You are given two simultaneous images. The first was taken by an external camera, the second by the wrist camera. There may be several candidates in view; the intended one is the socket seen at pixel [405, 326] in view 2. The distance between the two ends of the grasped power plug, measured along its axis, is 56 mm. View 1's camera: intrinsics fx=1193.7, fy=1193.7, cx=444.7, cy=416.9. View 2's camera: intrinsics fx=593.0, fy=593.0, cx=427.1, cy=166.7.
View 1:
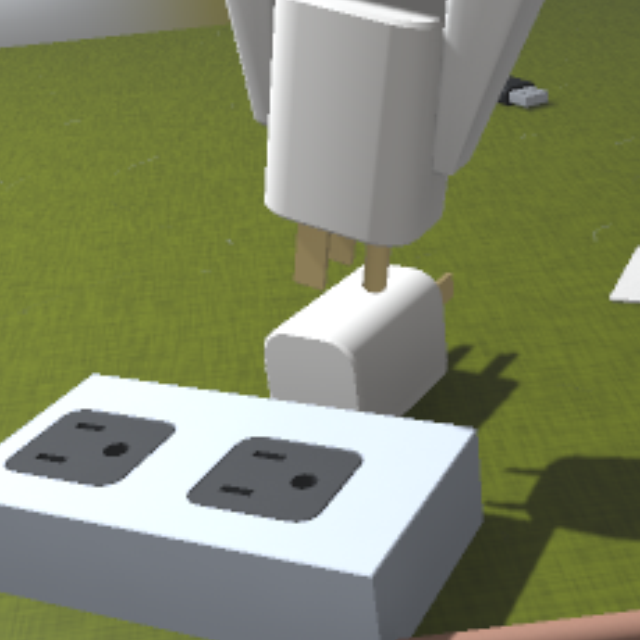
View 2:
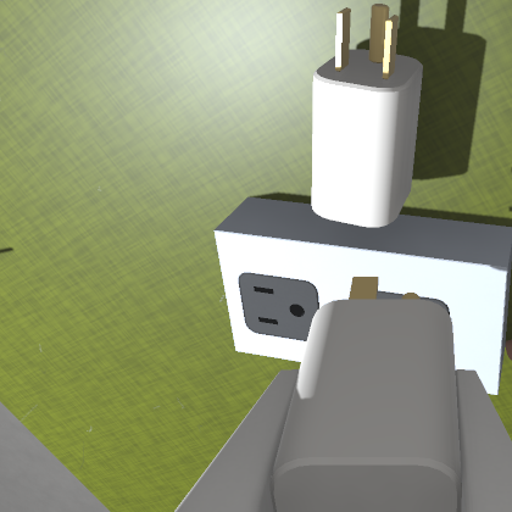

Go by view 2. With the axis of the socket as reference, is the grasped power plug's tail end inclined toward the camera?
yes
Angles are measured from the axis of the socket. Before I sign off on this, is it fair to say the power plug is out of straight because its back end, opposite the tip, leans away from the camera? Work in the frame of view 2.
No
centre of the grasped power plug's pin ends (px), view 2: [387, 298]
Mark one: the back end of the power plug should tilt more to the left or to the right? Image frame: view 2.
left
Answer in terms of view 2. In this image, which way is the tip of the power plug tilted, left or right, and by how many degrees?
Left, 12 degrees
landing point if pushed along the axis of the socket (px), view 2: [412, 241]
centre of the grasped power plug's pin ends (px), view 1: [347, 280]
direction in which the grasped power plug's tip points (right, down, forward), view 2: [0.00, -0.43, 0.90]
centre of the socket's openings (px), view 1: [276, 476]
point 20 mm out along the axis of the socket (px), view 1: [261, 383]
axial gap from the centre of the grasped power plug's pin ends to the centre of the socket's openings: 26.8 mm
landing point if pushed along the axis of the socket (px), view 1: [361, 398]
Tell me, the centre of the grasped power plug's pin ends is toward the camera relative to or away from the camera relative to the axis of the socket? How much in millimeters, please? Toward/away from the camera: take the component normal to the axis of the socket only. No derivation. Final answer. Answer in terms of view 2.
31.5 mm toward
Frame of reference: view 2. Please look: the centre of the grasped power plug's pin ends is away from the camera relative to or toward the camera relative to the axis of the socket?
toward
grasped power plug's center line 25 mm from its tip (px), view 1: [358, 162]
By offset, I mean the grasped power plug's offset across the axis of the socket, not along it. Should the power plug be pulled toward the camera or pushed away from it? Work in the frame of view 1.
pulled
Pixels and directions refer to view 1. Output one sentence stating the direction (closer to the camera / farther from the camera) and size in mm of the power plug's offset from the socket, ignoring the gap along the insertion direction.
The power plug is 26.5 mm farther from the camera.
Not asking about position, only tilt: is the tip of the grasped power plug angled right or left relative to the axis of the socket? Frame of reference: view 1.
left
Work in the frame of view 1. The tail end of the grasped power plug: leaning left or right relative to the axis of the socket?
right
